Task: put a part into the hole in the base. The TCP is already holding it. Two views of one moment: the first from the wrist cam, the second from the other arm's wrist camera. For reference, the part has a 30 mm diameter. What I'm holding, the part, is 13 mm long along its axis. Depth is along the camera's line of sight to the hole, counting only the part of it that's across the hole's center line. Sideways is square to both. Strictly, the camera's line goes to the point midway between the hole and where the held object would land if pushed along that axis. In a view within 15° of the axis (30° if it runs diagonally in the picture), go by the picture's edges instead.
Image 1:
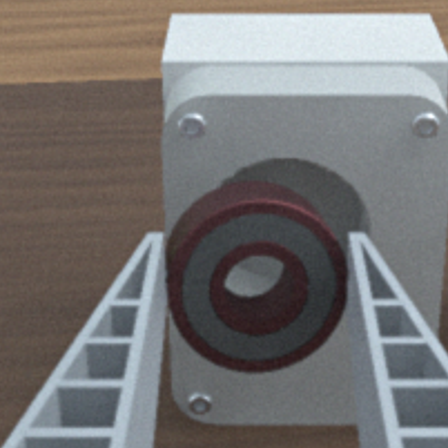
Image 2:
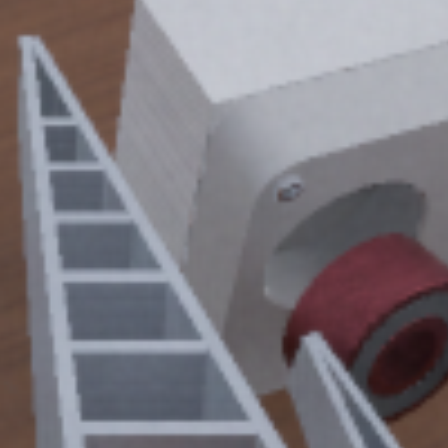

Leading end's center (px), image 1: (250, 264)
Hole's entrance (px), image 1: (283, 239)
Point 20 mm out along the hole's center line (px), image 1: (286, 293)
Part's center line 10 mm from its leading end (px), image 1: (257, 283)
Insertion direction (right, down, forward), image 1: [0.00, -0.49, 0.87]
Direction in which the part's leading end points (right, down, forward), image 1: [-0.12, -0.32, 0.94]
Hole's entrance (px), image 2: (346, 247)
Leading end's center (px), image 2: (356, 308)
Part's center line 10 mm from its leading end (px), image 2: (397, 346)
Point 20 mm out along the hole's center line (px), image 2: (410, 338)
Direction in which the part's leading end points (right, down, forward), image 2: [-0.45, -0.50, 0.74]
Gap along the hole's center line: 12.7 mm
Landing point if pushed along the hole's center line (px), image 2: (317, 251)
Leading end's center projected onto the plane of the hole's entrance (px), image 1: (250, 231)
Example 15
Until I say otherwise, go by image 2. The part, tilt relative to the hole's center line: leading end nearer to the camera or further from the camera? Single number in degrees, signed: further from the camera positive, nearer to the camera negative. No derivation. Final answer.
5
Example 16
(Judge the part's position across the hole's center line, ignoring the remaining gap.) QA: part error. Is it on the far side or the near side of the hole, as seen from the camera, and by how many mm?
Near side, 4.4 mm
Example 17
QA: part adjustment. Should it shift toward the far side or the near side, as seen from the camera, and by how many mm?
Far side, 4.4 mm
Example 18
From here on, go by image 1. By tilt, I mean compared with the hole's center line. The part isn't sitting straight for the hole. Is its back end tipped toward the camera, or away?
Toward
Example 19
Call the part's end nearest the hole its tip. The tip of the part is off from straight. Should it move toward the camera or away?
toward
